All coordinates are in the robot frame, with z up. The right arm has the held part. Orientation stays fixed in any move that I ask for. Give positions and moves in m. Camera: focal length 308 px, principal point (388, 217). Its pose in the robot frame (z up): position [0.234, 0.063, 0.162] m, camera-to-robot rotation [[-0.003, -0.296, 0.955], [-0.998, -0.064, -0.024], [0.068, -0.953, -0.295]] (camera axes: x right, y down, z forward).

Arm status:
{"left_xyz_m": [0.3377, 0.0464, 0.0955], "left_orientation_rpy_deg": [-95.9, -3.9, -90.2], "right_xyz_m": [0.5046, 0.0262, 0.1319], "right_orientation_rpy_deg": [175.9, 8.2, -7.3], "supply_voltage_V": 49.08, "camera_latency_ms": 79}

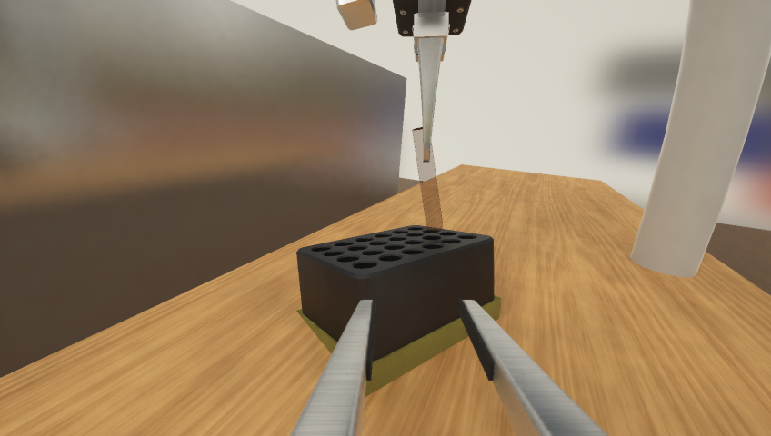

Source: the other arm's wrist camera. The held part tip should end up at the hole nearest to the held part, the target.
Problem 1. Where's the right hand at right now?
[0.5046, 0.0262, 0.1319]
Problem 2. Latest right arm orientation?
[175.9, 8.2, -7.3]
